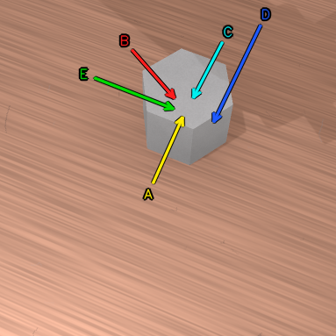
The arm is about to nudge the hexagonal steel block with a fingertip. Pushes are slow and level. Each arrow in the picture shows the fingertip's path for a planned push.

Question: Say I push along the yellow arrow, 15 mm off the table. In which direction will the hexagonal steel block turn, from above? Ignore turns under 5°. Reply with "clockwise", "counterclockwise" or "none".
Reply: none
